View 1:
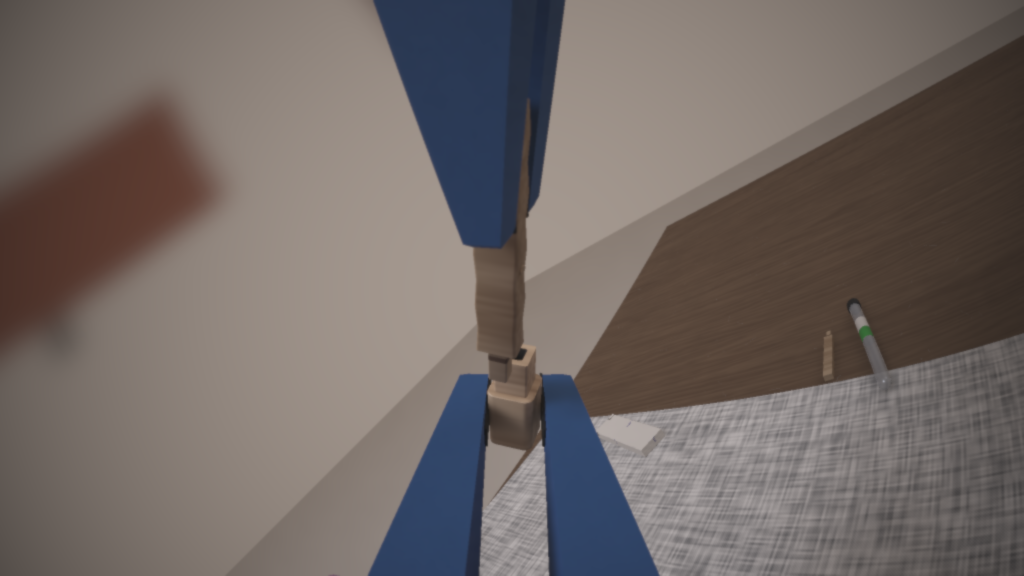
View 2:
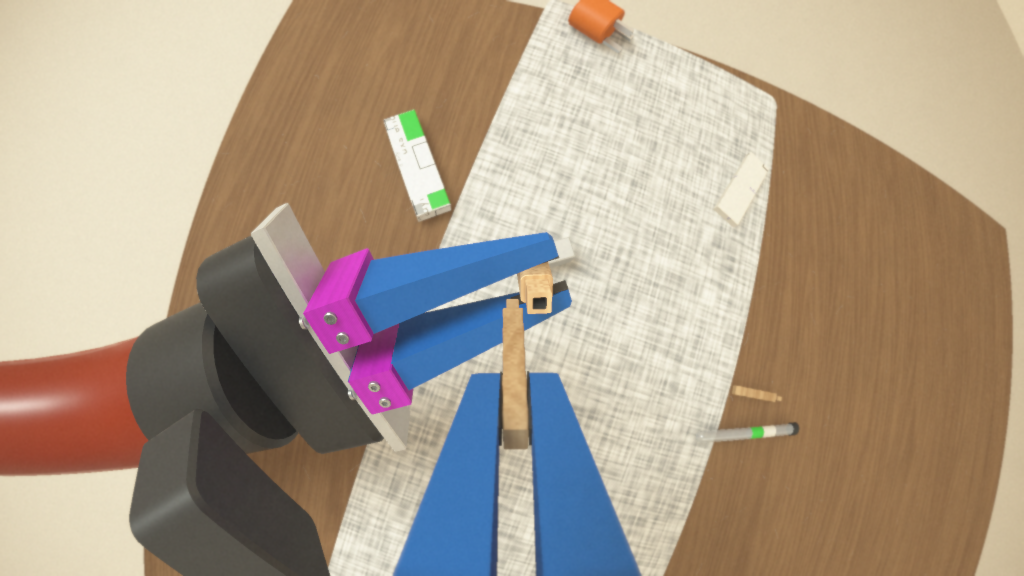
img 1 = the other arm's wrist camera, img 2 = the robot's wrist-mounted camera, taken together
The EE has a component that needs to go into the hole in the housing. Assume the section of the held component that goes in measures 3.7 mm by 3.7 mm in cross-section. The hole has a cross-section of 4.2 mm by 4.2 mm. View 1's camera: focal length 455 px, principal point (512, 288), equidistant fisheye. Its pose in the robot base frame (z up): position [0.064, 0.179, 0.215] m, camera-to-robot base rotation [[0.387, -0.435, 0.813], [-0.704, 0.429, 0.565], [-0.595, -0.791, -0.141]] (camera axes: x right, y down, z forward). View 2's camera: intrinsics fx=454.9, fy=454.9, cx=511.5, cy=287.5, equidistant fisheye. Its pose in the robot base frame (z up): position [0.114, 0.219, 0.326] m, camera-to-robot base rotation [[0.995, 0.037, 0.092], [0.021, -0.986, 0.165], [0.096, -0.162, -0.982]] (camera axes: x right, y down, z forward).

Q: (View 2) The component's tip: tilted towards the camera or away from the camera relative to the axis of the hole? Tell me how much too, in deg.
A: 2 degrees towards
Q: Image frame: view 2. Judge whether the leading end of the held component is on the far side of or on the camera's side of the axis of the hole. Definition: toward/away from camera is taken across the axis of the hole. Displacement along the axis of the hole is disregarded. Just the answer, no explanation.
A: Camera's side
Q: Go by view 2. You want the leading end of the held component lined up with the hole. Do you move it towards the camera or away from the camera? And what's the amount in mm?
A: 1.6 mm away
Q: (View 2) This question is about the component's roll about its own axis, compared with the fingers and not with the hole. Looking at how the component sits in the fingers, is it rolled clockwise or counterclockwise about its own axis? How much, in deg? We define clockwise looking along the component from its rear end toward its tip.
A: 0 degrees
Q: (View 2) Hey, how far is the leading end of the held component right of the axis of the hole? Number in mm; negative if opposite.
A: -8.1
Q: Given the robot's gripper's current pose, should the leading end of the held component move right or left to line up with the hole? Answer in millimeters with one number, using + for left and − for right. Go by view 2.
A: -8.1
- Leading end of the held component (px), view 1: (500, 375)
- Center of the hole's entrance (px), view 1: (515, 353)
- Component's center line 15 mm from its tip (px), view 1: (500, 312)
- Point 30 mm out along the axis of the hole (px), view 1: (514, 216)
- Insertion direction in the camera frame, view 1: [0.01, 0.88, 0.47]
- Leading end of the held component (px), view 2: (512, 303)
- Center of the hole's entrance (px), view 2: (539, 303)
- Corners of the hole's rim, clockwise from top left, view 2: (532, 297), (546, 297), (546, 308), (532, 309)
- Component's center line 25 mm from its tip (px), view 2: (513, 359)
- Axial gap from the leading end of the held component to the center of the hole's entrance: 0.3 mm
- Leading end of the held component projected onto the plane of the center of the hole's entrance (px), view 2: (512, 303)
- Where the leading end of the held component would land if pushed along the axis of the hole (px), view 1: (500, 376)
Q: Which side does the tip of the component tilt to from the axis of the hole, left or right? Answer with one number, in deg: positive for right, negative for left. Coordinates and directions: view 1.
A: -1
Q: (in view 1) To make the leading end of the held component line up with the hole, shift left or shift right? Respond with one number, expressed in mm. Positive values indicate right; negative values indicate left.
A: 3.0
